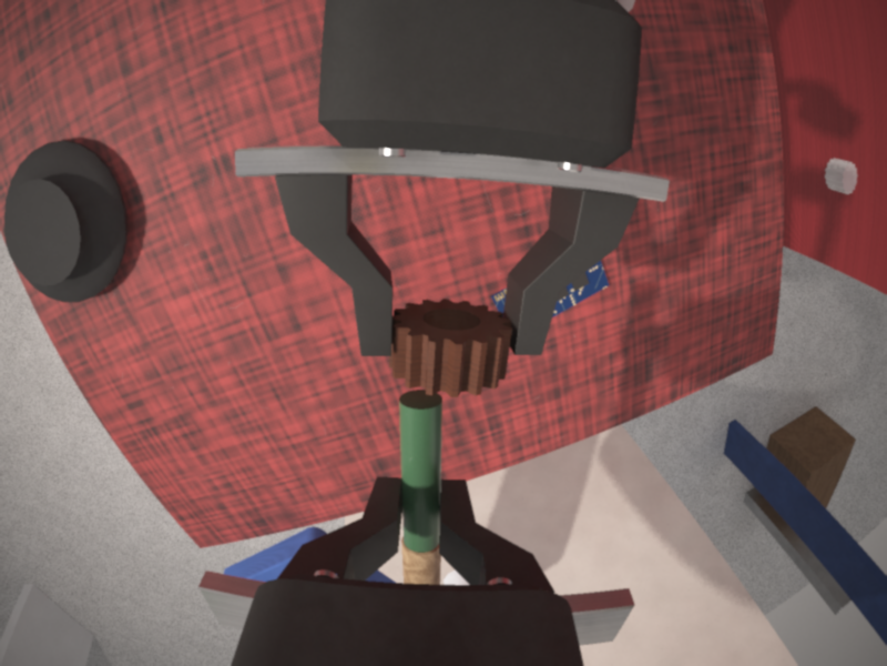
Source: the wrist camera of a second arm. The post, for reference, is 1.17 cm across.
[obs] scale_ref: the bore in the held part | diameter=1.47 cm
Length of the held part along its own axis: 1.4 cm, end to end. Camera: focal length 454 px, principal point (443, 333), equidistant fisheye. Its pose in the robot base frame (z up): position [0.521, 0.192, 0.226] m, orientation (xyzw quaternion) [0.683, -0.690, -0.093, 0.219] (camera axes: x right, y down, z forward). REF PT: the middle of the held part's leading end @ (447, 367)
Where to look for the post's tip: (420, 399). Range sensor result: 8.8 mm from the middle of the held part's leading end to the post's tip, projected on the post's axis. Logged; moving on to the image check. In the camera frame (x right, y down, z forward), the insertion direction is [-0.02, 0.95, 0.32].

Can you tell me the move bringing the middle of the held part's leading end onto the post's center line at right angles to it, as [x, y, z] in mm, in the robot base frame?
[0.1, 7.2, 0.5]
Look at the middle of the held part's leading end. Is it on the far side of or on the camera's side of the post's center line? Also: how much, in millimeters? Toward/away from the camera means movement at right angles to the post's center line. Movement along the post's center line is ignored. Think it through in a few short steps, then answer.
Leading end at (447, 367), post at (420, 399)
Gap along the axis ≈ 8.8 mm
Pushed straight on, it lands at (447, 396)
Its miss has a component of 2.8 px away from the camera
Scale that way ≈ 1.67 px/mm
Offset = 2.8 / 1.67 = 1.7 mm
So: 1.7 mm to the far side
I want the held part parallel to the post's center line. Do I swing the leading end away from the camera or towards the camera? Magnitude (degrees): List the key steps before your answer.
Leading end at (447, 367)
10 mm back along its center line: (450, 332)
If it were straight, that would be at (448, 331)
The difference has a component of 0.9 px towards the camera
At about 1.25 px/mm, that's 0.9 / 1.25 = 0.7 mm
Its rear end leans asin(0.7 / 10) = 4° that way, so its leading end points away from the camera
So: 4° towards
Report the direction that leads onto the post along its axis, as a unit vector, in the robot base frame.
[-0.99, 0.01, 0.11]
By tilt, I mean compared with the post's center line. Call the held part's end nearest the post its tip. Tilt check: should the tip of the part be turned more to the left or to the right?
right
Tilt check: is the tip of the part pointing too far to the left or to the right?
left
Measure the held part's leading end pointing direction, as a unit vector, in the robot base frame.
[-1.00, 0.04, 0.03]
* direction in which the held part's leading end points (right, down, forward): [-0.06, 0.92, 0.39]
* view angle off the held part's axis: 63°
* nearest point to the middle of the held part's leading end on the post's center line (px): (420, 369)
